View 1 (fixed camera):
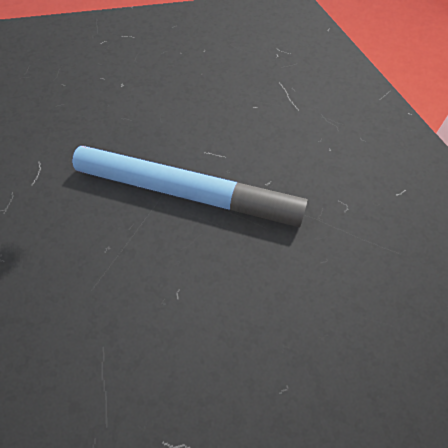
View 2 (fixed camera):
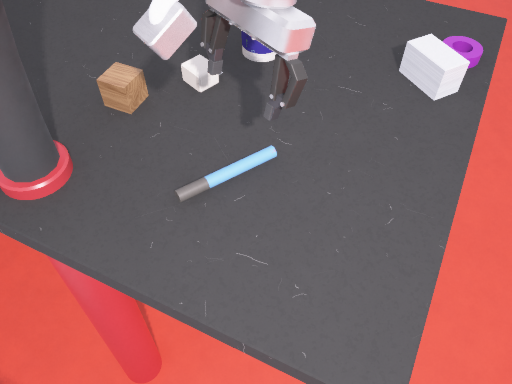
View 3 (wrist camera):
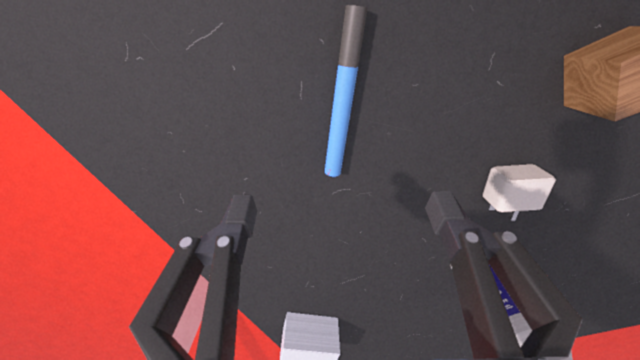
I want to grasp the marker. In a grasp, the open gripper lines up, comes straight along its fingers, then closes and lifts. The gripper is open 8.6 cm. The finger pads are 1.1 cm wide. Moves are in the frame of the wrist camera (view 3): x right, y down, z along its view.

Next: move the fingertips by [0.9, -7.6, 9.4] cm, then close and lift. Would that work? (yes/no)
yes

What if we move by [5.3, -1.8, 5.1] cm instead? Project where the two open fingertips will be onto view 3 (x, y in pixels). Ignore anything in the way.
[349, 170] and [471, 167]

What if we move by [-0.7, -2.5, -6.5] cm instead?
[154, 122] and [517, 115]

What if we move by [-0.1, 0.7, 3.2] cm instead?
[266, 210] and [403, 207]

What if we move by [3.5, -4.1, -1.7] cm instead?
[326, 111] and [527, 107]

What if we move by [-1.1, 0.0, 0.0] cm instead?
[233, 203] and [405, 200]

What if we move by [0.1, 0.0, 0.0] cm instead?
[256, 203] and [429, 199]

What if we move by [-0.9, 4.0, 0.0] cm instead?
[237, 283] and [409, 280]

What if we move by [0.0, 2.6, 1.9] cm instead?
[264, 244] and [413, 242]
